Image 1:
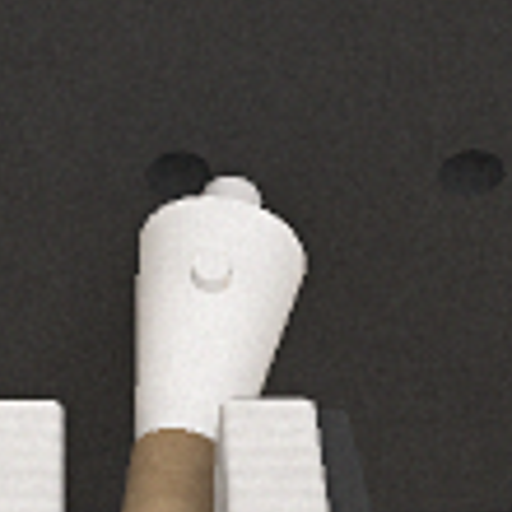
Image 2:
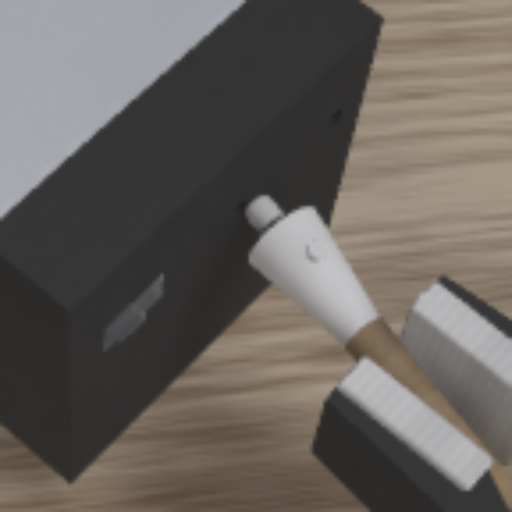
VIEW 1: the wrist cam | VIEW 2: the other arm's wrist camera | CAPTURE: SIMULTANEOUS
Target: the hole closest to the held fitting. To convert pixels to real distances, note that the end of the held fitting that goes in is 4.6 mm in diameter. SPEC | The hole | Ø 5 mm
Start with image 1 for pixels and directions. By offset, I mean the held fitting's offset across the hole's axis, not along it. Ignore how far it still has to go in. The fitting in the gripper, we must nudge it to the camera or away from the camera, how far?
To the camera, 2 mm.
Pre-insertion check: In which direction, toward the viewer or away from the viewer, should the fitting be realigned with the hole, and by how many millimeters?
Toward the viewer, 2 mm
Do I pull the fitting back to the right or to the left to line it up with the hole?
left
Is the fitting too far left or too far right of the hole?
right
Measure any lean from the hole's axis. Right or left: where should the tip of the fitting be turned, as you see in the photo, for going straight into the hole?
left
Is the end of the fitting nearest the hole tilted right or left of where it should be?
right
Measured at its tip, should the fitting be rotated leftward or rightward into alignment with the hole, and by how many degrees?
Leftward, 12°
